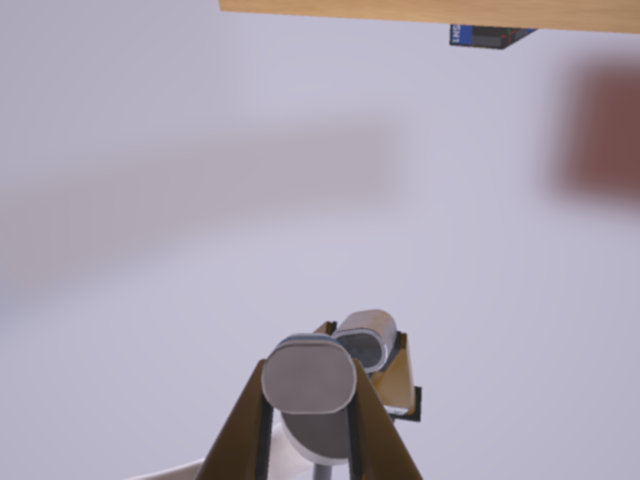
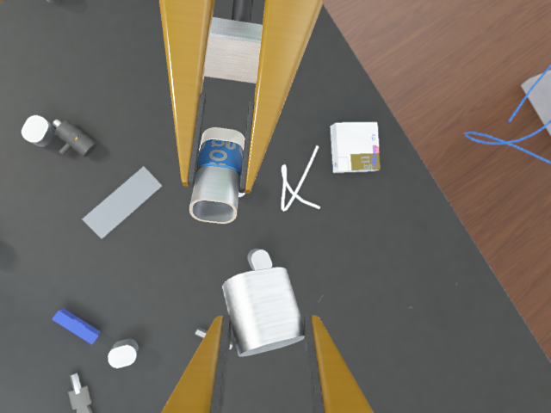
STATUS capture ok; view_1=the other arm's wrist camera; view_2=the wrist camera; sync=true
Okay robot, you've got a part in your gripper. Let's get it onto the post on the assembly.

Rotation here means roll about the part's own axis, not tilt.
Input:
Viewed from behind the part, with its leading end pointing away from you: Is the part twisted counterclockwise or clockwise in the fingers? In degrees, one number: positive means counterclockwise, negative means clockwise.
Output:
-23
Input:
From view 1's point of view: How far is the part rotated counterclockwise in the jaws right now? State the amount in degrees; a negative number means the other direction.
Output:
+23
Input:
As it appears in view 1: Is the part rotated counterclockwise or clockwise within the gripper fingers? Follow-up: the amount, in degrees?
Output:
counterclockwise, 23°
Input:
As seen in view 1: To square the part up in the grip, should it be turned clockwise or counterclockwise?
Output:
clockwise
